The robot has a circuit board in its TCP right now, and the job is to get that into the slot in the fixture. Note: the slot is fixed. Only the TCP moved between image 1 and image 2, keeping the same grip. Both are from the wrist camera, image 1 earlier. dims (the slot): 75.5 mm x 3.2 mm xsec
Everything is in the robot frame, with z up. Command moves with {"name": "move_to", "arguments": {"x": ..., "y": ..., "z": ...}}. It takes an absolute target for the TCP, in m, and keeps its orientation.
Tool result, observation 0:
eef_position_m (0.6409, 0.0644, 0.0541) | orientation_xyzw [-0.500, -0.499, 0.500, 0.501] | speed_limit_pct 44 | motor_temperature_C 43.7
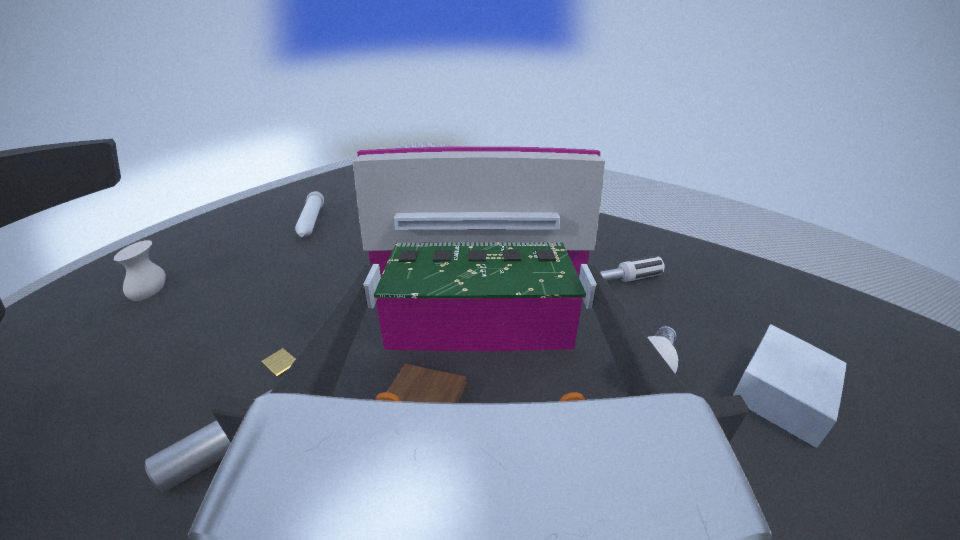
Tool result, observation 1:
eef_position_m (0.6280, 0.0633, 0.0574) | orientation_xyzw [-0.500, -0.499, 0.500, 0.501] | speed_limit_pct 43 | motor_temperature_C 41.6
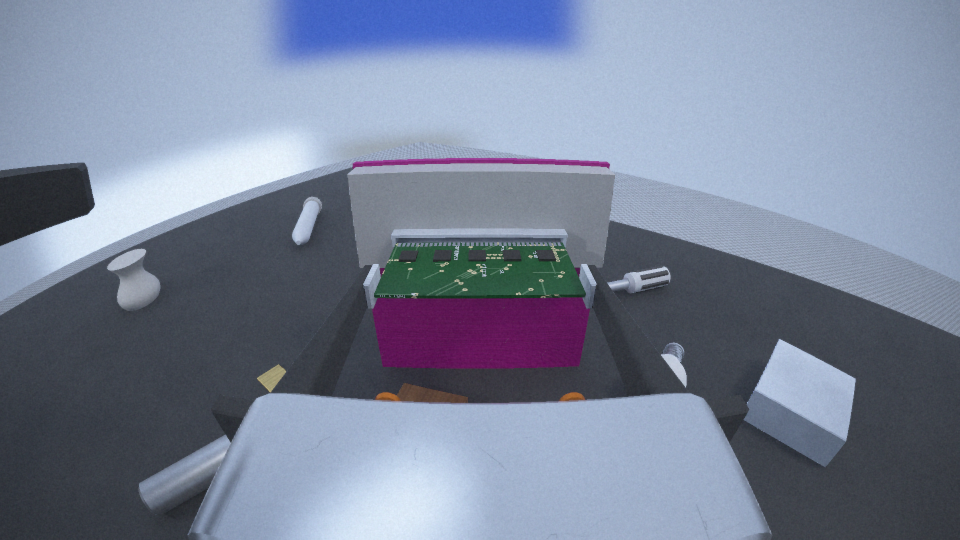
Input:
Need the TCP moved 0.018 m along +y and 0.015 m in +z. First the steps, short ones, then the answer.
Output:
Now at (0.6280, 0.0633, 0.0574)
Move by (0.0000, 0.0180, 0.0150)
x: 0.6280 + 0.0000 = 0.6280
y: 0.0633 + 0.0180 = 0.0813
z: 0.0574 + 0.0150 = 0.0724
Answer: {"name": "move_to", "arguments": {"x": 0.6280, "y": 0.0813, "z": 0.0724}}
